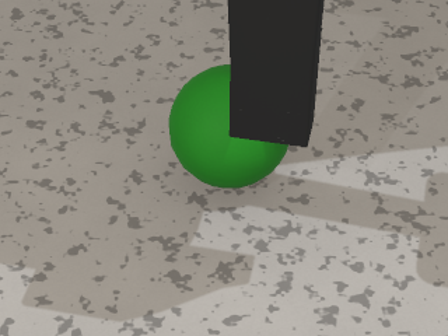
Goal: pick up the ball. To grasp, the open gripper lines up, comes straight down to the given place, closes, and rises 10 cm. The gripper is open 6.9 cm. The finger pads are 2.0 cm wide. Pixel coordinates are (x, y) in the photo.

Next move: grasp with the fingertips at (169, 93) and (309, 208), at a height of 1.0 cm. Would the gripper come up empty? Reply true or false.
false
